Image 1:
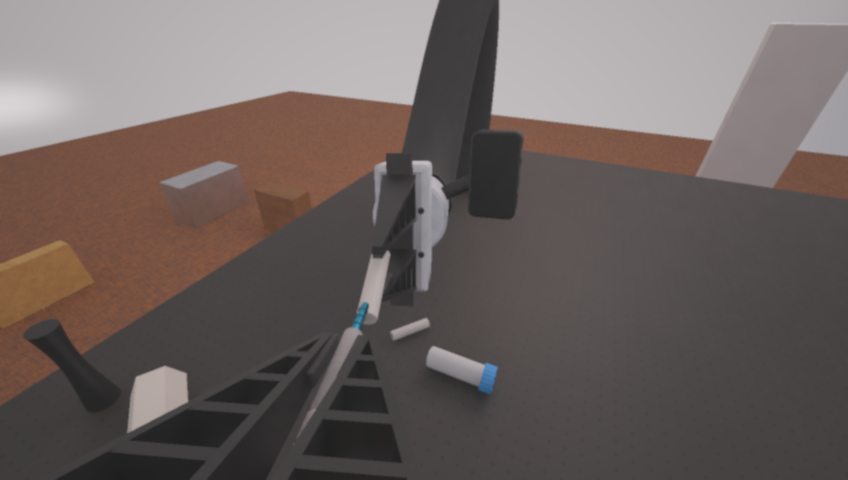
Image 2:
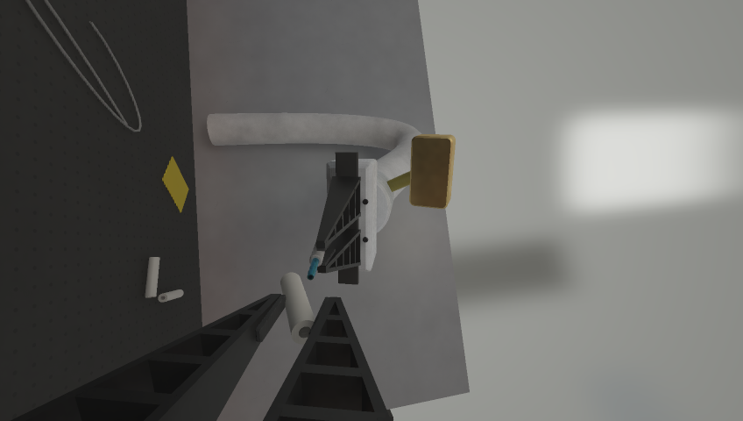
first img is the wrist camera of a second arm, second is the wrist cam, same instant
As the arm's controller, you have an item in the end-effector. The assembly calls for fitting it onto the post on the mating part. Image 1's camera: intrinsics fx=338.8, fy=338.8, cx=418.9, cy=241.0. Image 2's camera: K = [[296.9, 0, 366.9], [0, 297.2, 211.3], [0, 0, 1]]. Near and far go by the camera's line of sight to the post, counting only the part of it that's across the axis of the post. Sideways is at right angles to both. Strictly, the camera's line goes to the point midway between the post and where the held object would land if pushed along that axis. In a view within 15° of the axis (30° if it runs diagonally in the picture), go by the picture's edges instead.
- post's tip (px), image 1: [365, 305]
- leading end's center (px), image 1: [366, 318]
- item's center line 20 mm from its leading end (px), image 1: [373, 285]
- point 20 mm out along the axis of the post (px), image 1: [374, 282]
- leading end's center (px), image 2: [290, 281]
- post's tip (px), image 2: [310, 277]
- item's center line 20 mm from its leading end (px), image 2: [296, 301]
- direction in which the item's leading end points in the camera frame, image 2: [-0.36, -0.23, 0.90]
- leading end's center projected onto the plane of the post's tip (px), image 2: [291, 279]
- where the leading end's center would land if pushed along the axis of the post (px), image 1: [365, 322]
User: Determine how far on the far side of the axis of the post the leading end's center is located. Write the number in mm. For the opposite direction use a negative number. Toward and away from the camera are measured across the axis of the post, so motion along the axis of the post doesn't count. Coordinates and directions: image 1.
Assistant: 9
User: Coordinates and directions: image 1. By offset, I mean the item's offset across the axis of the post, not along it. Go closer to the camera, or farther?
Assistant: Closer.
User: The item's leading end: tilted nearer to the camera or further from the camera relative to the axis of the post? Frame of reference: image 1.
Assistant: further
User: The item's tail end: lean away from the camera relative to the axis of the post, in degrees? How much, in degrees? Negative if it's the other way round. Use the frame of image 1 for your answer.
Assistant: -18
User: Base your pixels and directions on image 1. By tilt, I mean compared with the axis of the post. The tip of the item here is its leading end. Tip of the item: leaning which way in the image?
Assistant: Right
